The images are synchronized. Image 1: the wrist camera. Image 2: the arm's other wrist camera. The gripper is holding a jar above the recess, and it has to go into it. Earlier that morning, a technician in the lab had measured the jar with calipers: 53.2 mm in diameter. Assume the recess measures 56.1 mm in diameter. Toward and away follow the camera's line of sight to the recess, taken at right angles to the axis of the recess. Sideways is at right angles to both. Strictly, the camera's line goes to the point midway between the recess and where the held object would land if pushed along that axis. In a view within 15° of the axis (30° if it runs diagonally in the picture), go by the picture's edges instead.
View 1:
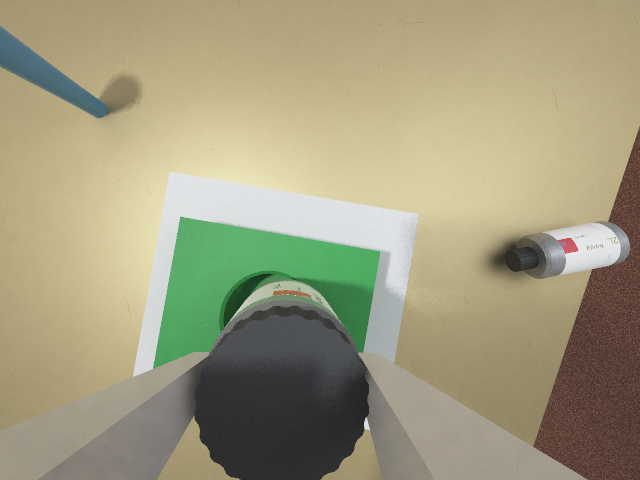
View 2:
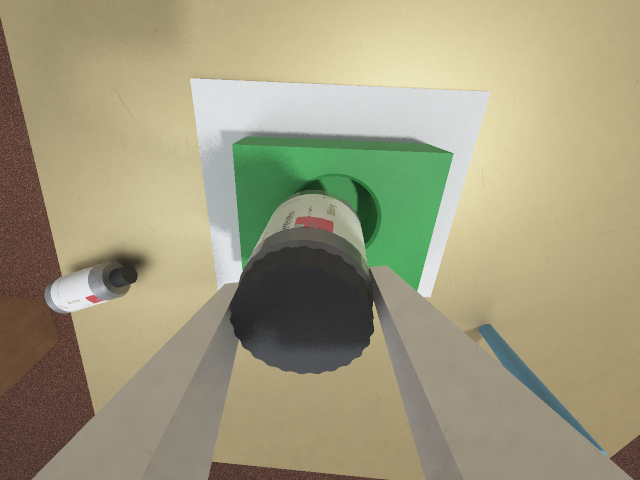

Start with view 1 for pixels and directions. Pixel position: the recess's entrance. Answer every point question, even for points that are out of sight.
(269, 320)
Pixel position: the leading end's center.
(285, 326)
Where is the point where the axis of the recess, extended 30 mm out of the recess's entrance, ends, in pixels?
(259, 337)
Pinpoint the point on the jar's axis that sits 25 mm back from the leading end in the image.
(285, 342)
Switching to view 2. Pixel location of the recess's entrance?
(332, 221)
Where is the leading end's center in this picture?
(315, 232)
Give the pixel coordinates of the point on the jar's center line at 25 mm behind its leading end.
(311, 254)
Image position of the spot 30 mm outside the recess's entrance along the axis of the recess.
(337, 244)
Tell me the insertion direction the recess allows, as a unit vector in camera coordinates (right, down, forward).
[0.00, -0.45, 0.89]
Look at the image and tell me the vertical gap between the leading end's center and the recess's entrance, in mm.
12.7
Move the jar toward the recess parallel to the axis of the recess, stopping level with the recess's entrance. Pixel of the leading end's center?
(314, 224)
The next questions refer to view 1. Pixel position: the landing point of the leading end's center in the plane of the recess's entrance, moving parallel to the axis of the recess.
(287, 320)
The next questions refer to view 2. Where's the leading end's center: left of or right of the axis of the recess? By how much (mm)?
11.4 mm left
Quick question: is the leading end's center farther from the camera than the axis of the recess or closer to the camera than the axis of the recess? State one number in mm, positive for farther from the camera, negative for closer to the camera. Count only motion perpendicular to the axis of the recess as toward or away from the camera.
0.0
